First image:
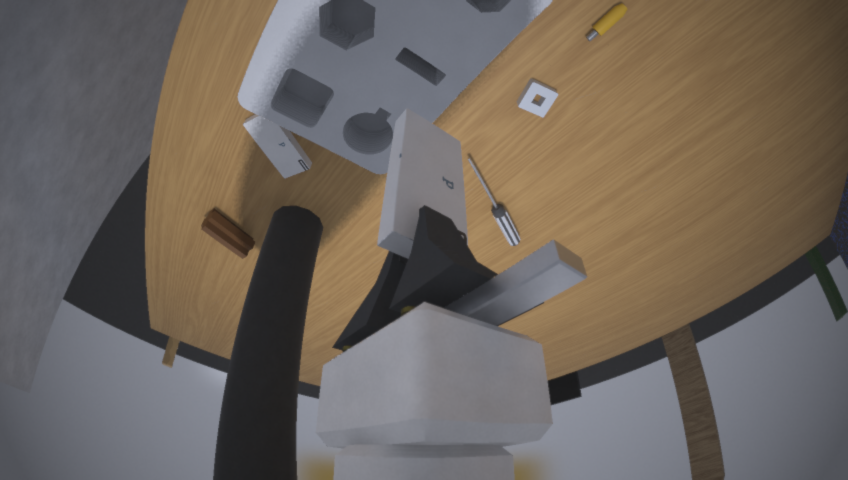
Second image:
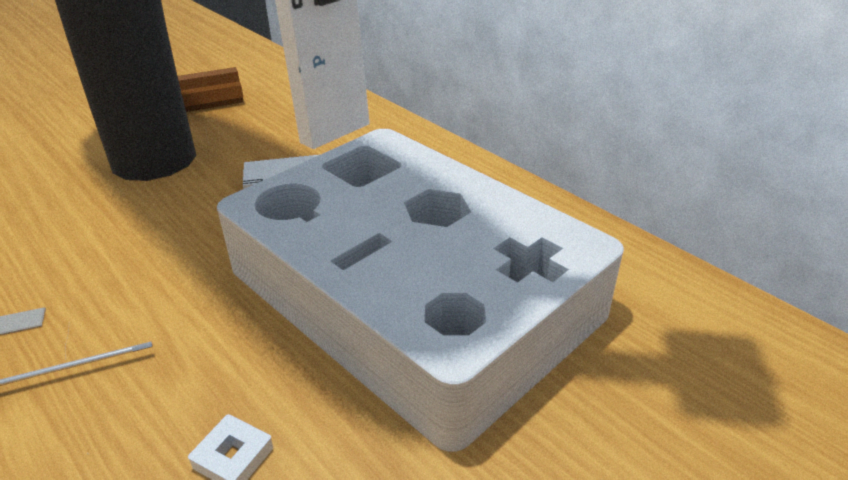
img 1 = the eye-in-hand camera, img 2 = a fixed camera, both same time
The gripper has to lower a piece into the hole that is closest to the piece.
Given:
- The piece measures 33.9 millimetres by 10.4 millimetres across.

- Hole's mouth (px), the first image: x=420, y=66
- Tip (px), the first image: x=428, y=131
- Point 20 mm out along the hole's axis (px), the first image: x=420, y=78
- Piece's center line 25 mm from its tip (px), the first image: x=427, y=163
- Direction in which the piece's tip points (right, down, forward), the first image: [0.03, -0.80, 0.60]
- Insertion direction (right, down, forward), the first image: [0.00, -0.78, 0.63]
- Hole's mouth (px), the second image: x=361, y=250
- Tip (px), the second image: x=335, y=133
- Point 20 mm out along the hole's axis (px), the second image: x=359, y=220
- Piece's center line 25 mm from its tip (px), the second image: x=328, y=81
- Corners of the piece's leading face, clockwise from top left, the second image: x=299, y=142, x=356, y=118, x=370, y=124, x=313, y=149
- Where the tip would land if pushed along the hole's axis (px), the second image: x=348, y=254
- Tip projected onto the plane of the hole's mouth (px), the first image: x=427, y=75
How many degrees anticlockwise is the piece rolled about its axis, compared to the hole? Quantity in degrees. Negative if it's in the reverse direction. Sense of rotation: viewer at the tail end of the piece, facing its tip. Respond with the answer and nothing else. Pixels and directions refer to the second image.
0.4
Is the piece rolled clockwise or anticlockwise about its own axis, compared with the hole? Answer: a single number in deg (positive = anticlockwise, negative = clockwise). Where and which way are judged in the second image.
0.4
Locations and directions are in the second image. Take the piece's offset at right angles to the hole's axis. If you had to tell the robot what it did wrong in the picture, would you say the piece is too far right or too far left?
I'd say it's too far left.
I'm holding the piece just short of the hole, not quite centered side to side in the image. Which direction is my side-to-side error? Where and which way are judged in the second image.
Leftward.
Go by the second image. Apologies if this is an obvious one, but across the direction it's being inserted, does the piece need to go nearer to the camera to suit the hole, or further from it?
further
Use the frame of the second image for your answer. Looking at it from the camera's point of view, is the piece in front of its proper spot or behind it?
front
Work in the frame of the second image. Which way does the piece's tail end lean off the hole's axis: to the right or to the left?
Left
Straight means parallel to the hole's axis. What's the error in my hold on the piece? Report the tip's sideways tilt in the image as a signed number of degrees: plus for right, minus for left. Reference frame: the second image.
1.7°
